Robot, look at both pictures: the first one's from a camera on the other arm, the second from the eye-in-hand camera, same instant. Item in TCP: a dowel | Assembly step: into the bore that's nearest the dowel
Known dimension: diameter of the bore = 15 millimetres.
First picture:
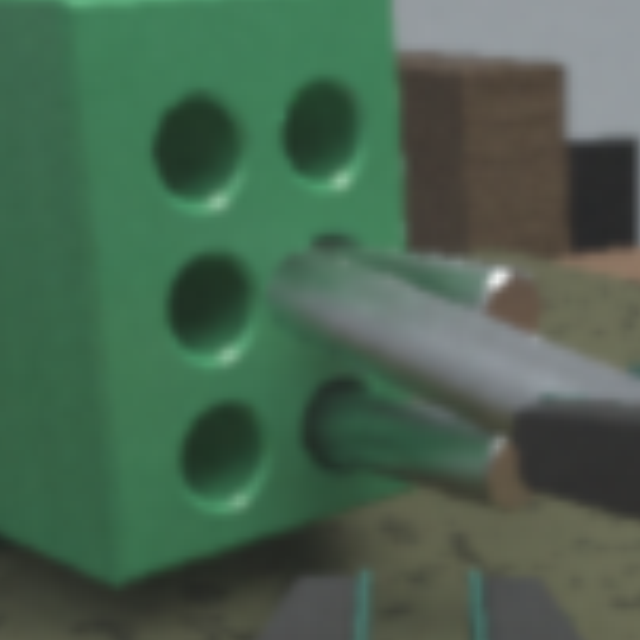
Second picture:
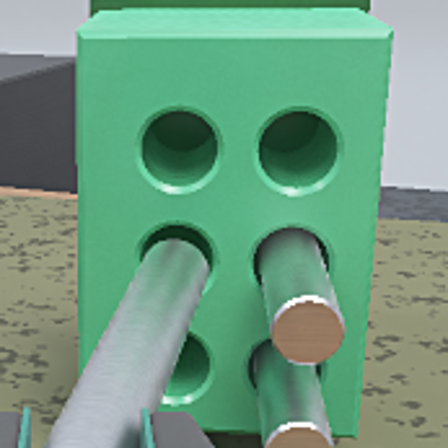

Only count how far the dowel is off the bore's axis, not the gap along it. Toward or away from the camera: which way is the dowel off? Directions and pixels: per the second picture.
Toward the camera
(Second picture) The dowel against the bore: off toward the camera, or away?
toward the camera
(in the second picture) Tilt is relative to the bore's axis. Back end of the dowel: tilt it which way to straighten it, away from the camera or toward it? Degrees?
Toward the camera, 6°
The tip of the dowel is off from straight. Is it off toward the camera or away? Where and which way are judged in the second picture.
toward
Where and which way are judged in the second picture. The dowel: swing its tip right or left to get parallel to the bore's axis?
Left
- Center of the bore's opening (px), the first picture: (214, 308)
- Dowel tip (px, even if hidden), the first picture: (303, 291)
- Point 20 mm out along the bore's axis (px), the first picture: (298, 325)
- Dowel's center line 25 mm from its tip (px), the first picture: (405, 337)
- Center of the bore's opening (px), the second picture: (176, 262)
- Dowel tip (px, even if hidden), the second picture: (175, 270)
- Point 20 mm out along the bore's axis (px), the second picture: (173, 293)
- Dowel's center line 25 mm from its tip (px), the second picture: (149, 327)
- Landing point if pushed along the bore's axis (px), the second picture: (178, 238)
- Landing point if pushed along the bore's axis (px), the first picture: (213, 274)
